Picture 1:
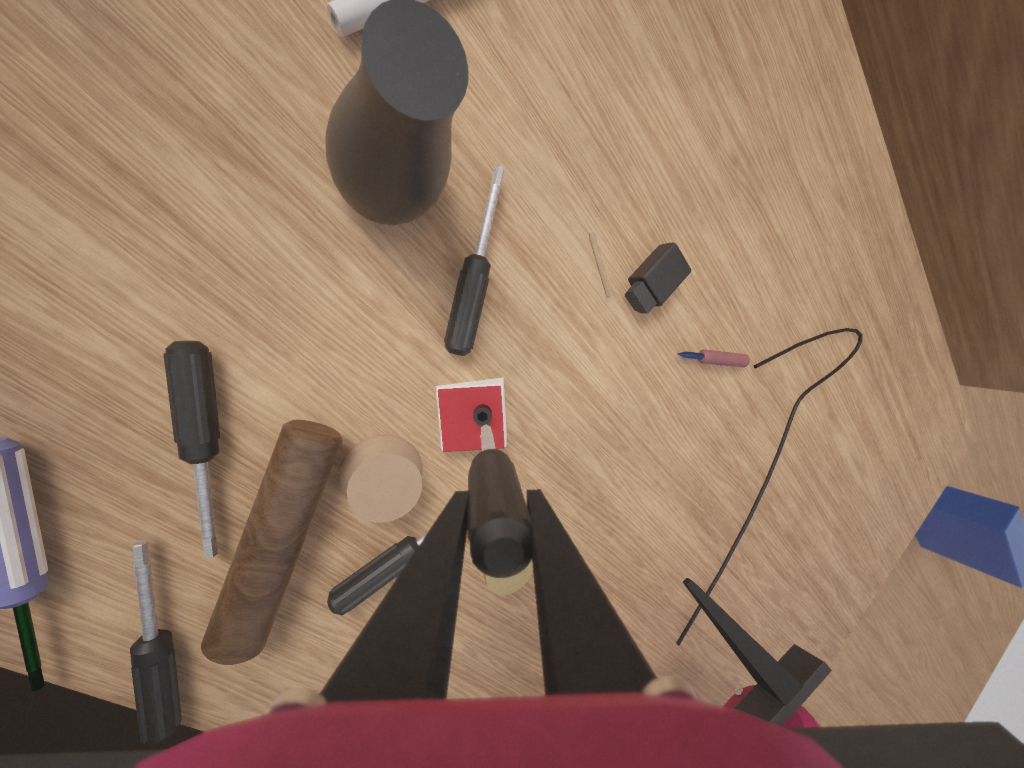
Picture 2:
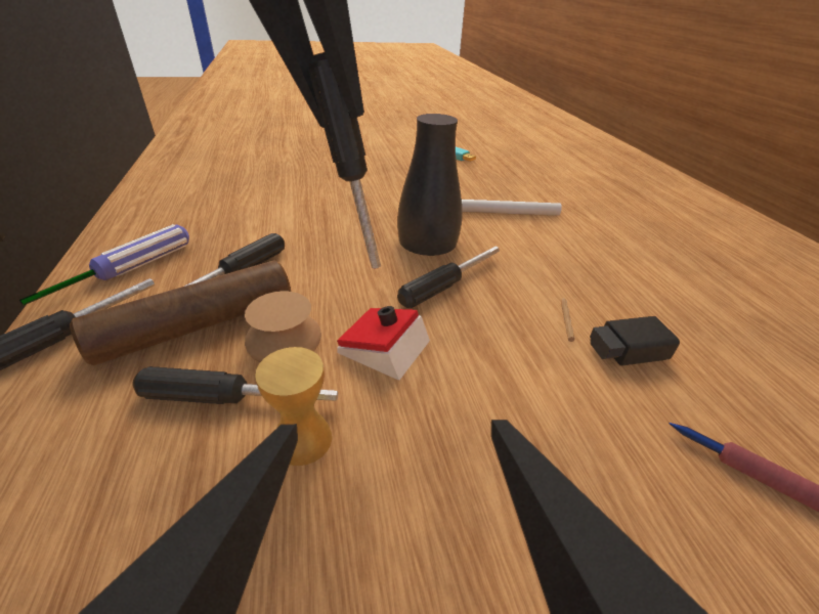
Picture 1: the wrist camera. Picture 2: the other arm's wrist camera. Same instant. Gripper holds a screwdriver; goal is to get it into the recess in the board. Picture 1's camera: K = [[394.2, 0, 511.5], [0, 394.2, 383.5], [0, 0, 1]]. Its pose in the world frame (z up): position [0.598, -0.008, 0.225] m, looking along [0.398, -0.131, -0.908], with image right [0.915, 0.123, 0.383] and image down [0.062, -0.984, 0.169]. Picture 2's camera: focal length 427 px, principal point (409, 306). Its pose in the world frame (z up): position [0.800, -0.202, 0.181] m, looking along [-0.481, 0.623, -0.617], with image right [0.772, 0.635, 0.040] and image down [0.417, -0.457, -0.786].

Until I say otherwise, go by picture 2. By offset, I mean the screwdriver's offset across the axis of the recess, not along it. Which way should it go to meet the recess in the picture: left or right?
Left
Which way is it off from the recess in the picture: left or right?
Right
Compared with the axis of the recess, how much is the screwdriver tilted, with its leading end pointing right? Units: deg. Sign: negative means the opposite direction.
-4
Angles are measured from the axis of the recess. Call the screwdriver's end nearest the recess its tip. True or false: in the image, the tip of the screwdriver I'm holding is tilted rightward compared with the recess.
False
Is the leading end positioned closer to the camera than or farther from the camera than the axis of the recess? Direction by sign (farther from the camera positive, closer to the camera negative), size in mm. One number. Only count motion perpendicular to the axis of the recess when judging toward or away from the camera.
-0.6
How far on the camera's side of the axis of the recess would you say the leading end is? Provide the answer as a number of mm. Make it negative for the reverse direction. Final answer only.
+0.6
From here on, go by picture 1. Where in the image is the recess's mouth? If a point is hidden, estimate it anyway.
(482, 416)
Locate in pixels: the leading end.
(485, 429)
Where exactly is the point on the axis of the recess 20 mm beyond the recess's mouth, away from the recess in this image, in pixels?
(481, 428)
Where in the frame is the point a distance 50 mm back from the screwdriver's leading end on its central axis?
(491, 467)
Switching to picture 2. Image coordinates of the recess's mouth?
(385, 310)
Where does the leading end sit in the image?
(376, 267)
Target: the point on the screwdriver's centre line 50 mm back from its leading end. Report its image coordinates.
(353, 176)
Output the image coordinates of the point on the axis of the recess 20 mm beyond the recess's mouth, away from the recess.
(375, 280)
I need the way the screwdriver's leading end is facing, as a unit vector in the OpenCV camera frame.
[0.19, 0.87, 0.46]
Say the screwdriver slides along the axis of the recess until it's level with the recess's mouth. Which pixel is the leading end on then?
(390, 309)
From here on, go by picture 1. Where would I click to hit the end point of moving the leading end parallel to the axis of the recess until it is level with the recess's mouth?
(486, 414)
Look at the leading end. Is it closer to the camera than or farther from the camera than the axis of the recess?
closer
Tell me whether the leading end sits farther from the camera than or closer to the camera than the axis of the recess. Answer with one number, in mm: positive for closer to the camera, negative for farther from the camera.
+1.7
